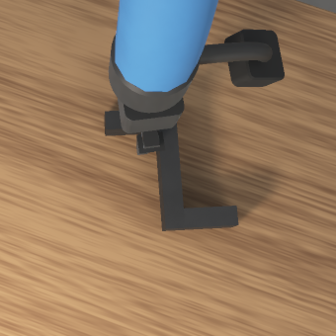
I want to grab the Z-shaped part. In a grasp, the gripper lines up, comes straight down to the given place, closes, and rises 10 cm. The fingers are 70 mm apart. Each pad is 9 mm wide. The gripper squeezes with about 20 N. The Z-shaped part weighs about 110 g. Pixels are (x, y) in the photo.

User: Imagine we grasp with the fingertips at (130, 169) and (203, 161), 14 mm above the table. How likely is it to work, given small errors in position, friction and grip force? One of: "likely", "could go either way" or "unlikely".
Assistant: likely
